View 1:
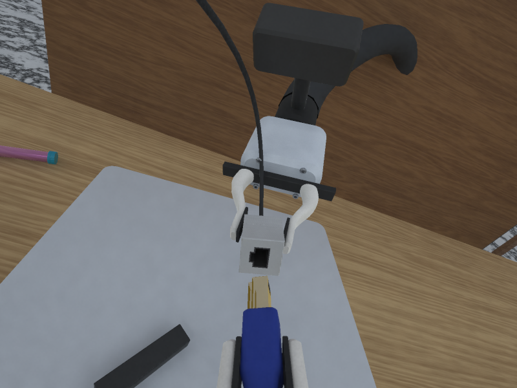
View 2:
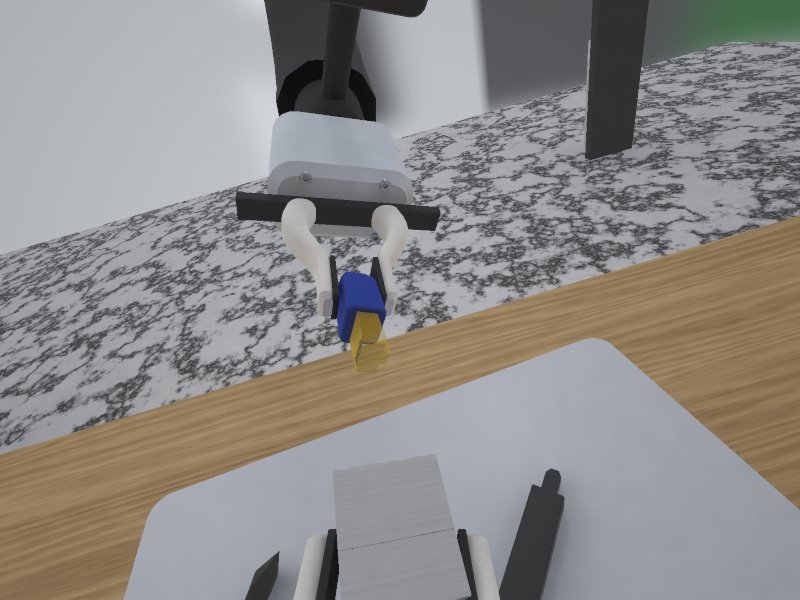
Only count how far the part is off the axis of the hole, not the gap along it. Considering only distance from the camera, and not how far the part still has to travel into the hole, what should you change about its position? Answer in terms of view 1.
Move it farther from the camera
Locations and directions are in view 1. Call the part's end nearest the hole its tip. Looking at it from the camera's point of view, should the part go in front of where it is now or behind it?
behind
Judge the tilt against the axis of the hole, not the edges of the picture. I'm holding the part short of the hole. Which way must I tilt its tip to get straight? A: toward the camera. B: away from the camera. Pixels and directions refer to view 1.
B
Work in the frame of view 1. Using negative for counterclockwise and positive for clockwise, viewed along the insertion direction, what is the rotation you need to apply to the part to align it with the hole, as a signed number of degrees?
+14°
